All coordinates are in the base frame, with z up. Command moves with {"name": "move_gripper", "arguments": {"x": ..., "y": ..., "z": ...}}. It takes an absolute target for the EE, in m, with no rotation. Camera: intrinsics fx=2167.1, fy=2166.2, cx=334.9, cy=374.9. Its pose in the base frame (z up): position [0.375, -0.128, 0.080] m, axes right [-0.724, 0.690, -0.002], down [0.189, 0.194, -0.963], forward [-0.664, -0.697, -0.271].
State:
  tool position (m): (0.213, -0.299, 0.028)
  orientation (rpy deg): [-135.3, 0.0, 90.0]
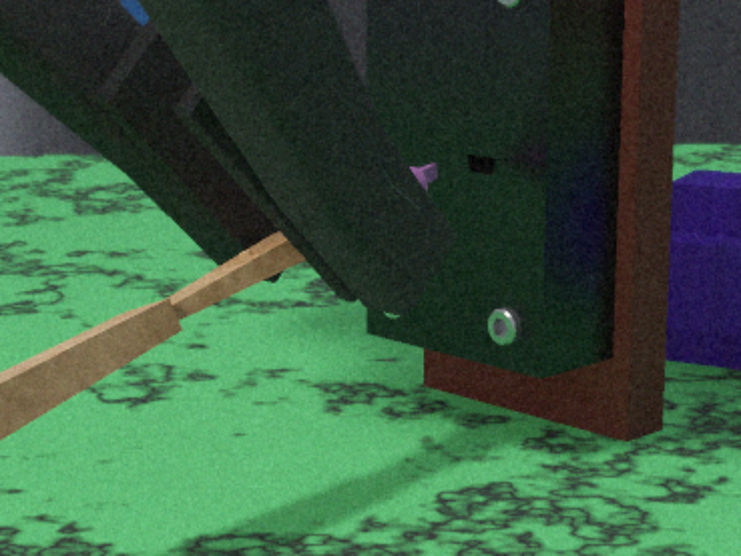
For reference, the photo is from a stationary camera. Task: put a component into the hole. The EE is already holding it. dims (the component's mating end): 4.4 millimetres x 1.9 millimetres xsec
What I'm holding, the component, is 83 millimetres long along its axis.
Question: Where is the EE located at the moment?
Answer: (0.213, -0.299, 0.028)

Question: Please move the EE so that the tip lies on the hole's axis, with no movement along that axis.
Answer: {"name": "move_gripper", "arguments": {"x": 0.213, "y": -0.297, "z": 0.028}}

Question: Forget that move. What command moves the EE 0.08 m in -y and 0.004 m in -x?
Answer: {"name": "move_gripper", "arguments": {"x": 0.209, "y": -0.379, "z": 0.028}}
